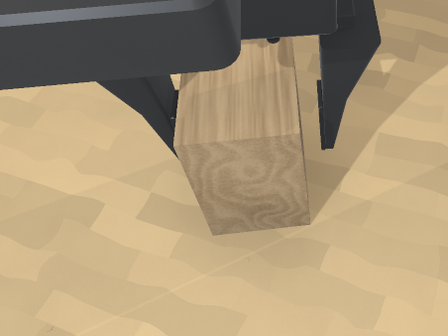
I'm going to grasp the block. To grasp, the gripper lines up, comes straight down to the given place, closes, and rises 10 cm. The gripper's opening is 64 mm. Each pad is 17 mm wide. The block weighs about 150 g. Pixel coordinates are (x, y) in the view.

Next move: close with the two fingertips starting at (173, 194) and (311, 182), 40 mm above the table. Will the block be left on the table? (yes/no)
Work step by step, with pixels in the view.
Way in: clear.
The fingers overlap it by 41 mm from their tips.
Width at the pads: 50 mm
Once gripped, the pads press on it head-on.
Weight: about 150 g
Center of mass: (250, 138), 28 mm horizontally from the middle of where it's gripped
The pads can hold that.
Answer: no
